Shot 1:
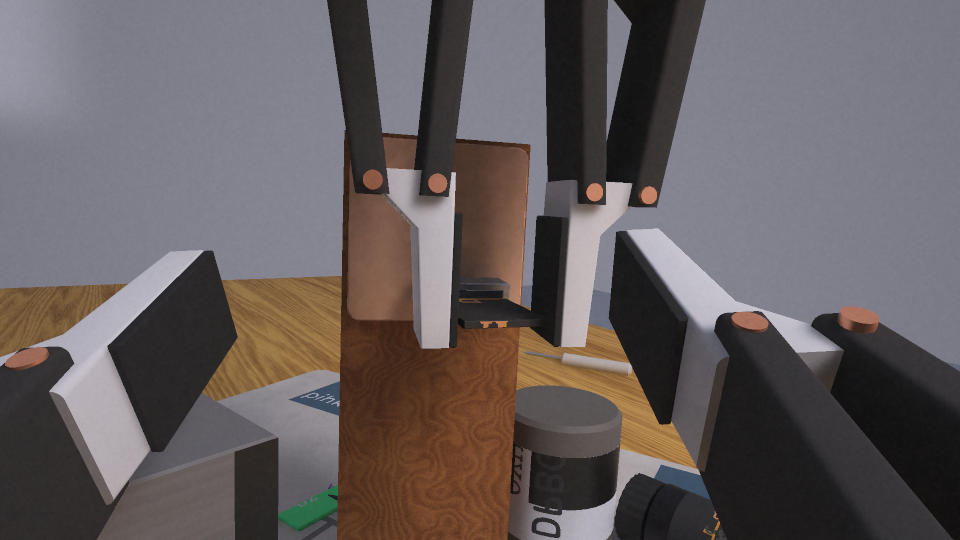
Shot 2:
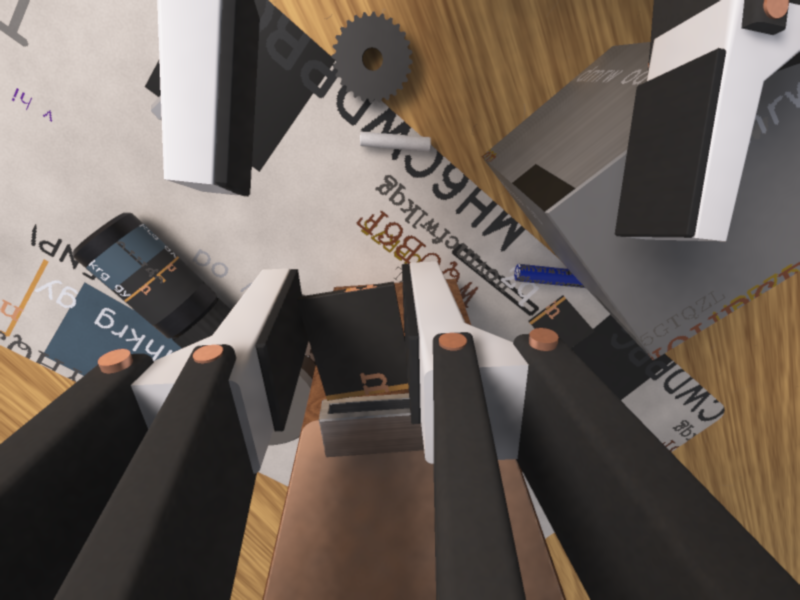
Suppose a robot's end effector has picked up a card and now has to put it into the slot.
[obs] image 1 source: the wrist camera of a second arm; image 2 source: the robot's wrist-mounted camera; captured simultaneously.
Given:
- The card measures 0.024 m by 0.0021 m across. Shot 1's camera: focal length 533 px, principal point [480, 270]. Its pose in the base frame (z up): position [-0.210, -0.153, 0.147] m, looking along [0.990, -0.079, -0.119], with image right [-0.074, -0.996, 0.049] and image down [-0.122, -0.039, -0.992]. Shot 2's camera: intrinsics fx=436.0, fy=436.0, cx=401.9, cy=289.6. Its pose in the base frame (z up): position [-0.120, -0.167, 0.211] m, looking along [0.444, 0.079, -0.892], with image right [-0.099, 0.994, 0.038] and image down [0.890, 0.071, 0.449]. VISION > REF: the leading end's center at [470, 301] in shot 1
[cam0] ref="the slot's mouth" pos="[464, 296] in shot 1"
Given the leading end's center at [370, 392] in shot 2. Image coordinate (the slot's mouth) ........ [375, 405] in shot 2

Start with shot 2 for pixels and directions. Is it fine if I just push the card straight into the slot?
Not yet. Swing the card's rear end 6 degrees right, pivoting on its leading end. Shift the card 1 mm right and 1 mm closer to the camera. Then slide it straight in.
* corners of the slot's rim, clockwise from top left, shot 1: [425, 289], [502, 290], [502, 302], [425, 301]
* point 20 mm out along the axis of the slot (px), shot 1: [478, 308]
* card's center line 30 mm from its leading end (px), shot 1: [504, 322]
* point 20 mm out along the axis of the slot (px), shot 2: [368, 345]
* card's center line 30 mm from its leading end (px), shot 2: [347, 297]
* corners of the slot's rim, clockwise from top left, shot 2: [329, 403], [421, 397], [422, 406], [328, 413]
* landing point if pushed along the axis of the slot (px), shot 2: [371, 402]
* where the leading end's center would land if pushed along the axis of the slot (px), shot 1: [467, 299]
